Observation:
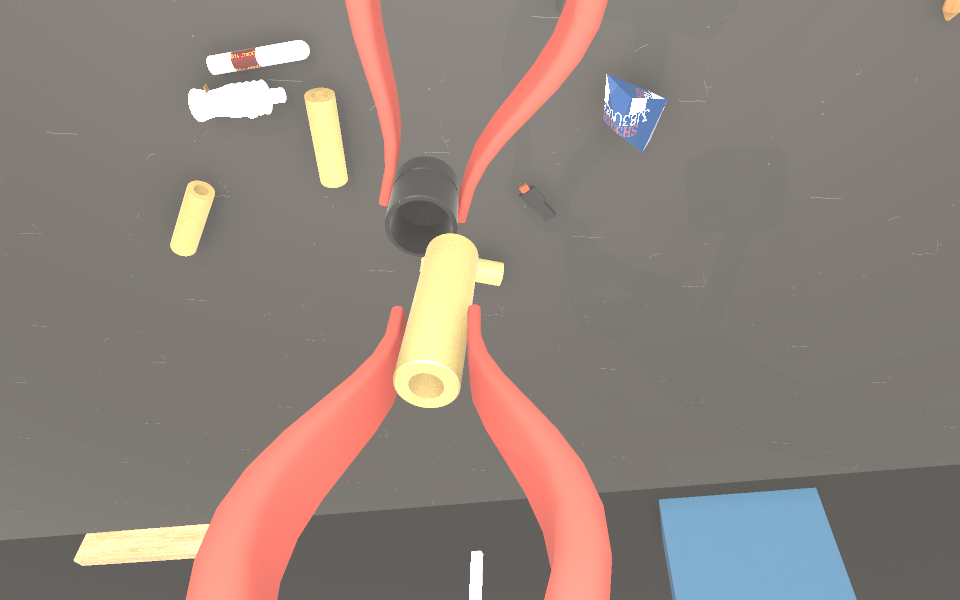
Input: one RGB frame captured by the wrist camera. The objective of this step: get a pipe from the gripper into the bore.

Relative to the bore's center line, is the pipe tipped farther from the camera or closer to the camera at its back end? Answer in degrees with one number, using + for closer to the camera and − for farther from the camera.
-0.7
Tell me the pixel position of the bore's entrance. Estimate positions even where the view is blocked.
(421, 227)
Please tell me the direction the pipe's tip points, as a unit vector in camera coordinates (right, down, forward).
[0.08, -0.61, 0.79]
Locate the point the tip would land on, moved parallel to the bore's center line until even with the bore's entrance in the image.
(452, 242)
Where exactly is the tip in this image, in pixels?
(452, 255)
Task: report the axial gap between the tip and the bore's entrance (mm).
9.1
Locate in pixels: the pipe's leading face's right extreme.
(478, 259)
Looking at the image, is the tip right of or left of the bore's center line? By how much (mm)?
12.5 mm right
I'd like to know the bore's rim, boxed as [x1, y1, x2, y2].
[389, 200, 452, 253]
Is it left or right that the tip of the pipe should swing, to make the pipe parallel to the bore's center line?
Left
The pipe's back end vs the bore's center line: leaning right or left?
Left
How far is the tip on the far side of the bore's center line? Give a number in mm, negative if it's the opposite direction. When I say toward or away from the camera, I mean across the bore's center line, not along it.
5.1
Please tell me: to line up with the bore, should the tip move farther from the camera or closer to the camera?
Closer
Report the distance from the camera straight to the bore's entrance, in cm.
23.5 cm
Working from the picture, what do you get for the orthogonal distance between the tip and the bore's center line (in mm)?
13.5
